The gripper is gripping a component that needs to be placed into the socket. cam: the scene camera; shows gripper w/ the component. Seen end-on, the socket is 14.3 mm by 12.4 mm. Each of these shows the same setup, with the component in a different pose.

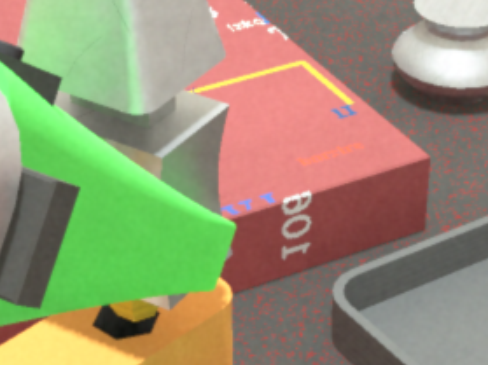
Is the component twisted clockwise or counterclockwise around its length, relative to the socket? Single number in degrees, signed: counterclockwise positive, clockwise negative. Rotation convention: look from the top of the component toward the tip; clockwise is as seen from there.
10
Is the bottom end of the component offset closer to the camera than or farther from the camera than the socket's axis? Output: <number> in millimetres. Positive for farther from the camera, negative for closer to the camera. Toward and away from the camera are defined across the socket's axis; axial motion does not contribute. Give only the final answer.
-0.4
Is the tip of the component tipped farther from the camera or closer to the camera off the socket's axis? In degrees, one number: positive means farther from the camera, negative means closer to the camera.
0
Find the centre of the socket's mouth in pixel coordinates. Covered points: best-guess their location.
(126, 319)

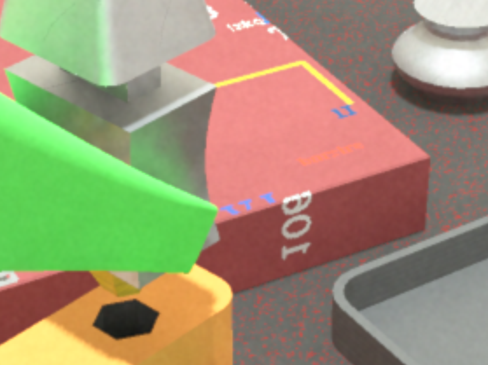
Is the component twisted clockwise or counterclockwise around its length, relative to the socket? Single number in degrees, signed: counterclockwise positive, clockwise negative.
0
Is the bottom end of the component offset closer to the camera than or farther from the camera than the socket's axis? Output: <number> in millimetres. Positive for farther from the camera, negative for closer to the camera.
-0.1
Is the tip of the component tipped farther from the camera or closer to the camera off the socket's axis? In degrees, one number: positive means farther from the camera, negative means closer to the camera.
0
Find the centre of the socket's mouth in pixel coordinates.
(126, 319)

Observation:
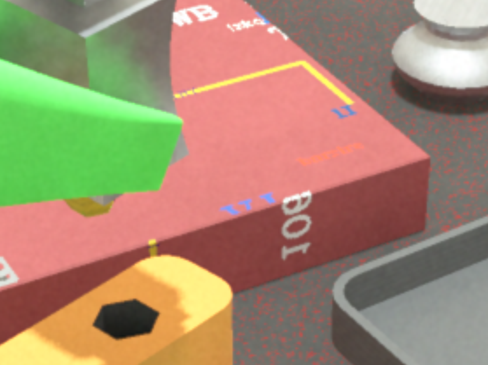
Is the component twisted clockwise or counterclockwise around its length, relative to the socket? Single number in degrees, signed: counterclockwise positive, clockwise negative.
0
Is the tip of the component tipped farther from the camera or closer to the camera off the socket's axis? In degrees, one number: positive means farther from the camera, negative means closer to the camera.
2
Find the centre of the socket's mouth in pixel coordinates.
(126, 319)

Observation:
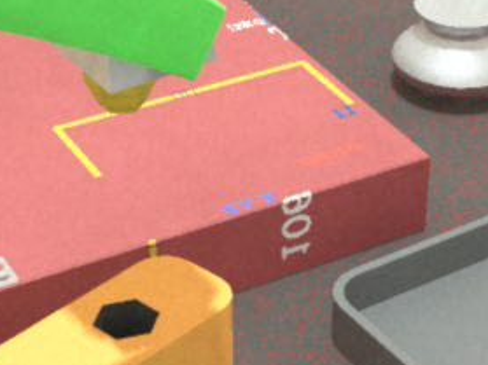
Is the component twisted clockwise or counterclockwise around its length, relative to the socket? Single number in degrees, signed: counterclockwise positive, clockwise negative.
-14
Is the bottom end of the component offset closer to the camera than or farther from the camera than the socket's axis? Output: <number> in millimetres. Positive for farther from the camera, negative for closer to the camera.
1.9
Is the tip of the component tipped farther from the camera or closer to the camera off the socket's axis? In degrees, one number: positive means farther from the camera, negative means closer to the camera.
0
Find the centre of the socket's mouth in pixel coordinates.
(126, 319)

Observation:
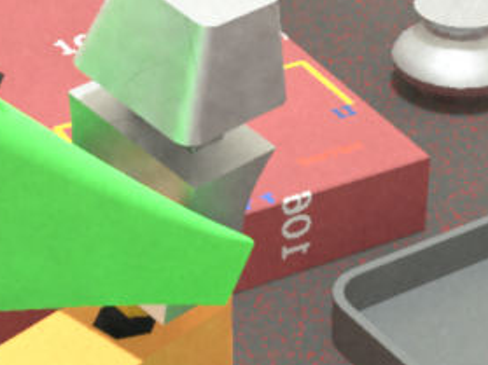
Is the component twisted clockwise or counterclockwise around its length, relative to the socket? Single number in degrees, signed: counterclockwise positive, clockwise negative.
0
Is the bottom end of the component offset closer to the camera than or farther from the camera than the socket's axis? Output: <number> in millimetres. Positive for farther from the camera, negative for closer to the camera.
0.6
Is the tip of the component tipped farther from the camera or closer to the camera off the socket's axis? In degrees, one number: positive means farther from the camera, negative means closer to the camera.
7
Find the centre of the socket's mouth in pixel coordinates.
(126, 319)

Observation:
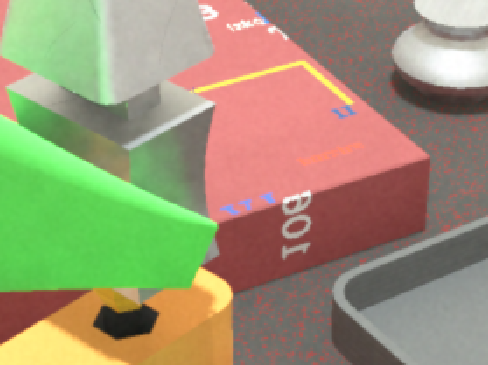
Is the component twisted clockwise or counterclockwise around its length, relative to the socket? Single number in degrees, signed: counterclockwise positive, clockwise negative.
0
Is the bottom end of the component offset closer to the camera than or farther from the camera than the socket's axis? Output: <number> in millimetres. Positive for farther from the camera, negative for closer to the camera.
0.0
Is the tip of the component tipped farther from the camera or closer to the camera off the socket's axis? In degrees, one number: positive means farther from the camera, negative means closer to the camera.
0
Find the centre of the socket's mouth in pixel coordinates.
(126, 319)

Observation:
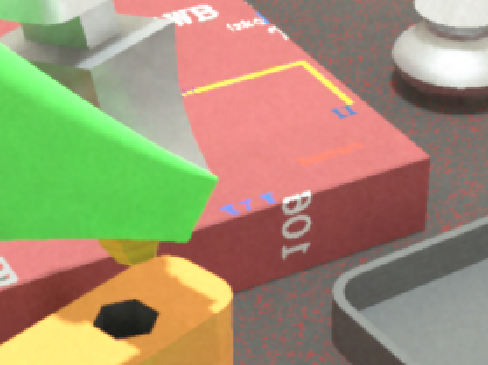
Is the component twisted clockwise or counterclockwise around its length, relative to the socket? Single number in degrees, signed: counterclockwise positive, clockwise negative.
1
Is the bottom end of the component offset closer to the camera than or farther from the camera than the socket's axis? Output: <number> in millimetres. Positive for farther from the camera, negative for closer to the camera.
3.0
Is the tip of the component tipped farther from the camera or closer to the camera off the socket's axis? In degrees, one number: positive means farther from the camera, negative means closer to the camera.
-8
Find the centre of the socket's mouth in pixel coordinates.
(126, 319)

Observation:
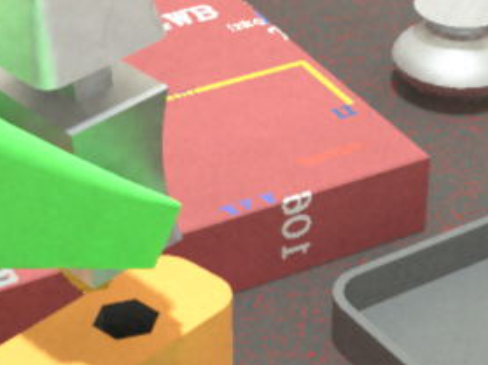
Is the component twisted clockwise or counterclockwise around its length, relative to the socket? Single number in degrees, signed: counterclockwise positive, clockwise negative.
-5
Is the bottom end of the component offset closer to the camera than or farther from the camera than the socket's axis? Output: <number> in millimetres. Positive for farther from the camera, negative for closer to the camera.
1.5
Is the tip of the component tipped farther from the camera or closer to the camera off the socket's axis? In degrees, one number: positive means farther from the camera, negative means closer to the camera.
2
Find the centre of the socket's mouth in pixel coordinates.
(126, 319)
